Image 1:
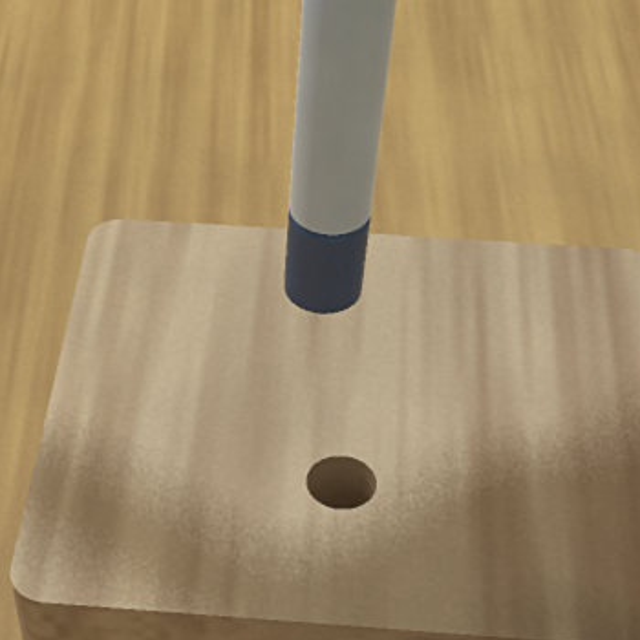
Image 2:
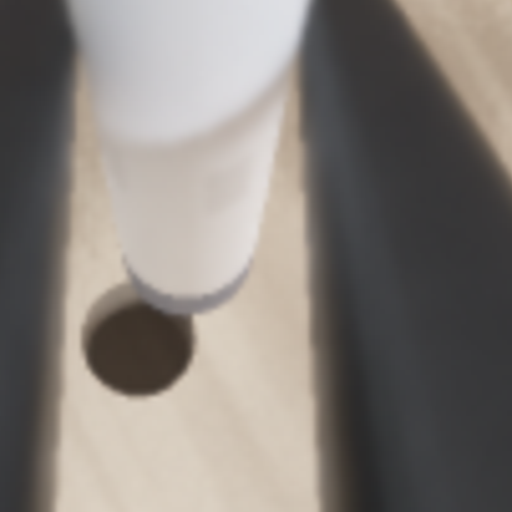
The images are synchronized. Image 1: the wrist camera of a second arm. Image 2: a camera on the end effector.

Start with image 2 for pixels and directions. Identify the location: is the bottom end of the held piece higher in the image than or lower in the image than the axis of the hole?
higher

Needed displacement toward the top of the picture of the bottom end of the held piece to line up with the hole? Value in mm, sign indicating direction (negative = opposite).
-3

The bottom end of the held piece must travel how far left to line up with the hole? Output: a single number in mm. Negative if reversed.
3

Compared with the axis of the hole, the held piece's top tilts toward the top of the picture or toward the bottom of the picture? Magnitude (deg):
0°

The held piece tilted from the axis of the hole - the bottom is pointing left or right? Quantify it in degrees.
1° right

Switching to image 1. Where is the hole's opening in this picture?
[341, 482]

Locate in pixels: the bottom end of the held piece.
[322, 293]

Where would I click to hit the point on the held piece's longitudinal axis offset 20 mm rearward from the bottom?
[335, 146]

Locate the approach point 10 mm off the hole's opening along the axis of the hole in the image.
[346, 429]

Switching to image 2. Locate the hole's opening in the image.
[138, 338]

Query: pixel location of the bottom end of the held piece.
[187, 251]

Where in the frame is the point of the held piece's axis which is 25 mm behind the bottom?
[187, 196]

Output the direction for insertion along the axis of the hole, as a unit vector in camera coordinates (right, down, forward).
[-0.02, 0.28, 0.96]

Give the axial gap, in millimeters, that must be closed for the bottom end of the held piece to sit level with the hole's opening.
33 mm

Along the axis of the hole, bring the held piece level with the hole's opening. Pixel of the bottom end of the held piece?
[178, 302]

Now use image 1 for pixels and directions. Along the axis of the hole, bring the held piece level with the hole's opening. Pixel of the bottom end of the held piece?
[309, 485]

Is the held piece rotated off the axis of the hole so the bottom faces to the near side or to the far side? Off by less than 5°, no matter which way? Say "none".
none
